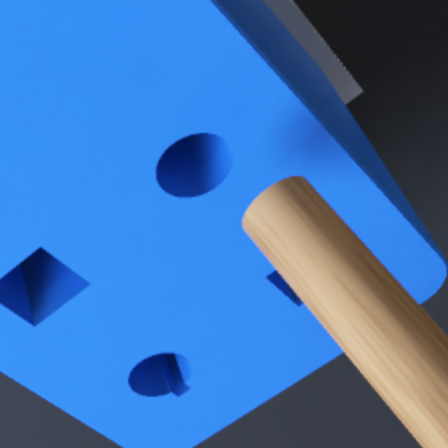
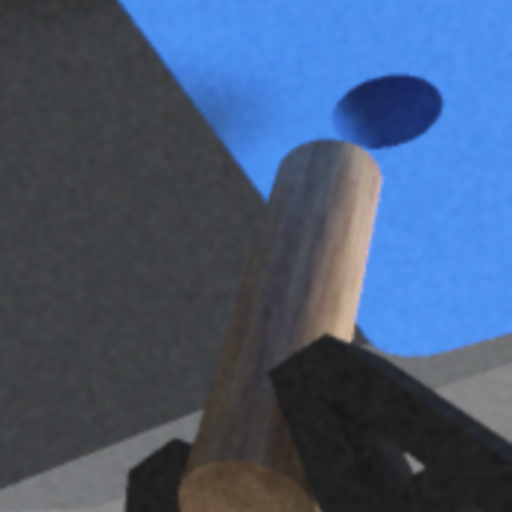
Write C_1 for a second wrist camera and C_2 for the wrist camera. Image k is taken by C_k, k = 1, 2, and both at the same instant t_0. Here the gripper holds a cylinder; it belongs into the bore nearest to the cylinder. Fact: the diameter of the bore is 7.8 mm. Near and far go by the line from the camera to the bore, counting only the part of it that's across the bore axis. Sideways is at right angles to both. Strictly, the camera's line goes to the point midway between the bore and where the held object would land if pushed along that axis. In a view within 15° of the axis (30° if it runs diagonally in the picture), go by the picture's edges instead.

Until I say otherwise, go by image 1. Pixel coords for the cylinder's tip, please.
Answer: (275, 205)

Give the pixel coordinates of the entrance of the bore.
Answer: (194, 166)

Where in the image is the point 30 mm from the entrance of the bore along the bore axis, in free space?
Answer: (296, 394)

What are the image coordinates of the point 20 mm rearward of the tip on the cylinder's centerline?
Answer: (414, 367)

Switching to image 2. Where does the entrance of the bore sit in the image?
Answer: (386, 112)

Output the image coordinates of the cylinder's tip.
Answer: (327, 179)

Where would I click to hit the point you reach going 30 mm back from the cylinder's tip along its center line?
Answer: (269, 415)

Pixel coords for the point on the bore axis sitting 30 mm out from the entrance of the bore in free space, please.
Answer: (476, 409)

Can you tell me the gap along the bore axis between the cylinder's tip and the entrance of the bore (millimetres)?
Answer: 8.1 mm

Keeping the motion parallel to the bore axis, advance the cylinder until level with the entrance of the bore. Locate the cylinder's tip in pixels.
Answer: (311, 112)

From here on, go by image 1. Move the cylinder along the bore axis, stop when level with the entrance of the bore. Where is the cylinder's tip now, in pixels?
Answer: (249, 154)

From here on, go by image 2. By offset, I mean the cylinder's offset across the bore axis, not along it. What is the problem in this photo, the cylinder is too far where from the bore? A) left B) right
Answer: A

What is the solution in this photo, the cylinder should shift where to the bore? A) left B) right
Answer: B

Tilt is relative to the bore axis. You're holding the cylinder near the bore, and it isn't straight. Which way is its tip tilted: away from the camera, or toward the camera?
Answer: away

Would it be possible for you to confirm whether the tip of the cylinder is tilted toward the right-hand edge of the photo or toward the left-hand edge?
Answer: It is tilted toward the right-hand edge.

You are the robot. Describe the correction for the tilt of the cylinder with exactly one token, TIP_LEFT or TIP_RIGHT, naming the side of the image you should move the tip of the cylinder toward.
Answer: TIP_LEFT

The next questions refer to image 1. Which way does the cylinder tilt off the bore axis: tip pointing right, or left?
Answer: Left

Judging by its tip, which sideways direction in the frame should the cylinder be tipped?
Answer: Right
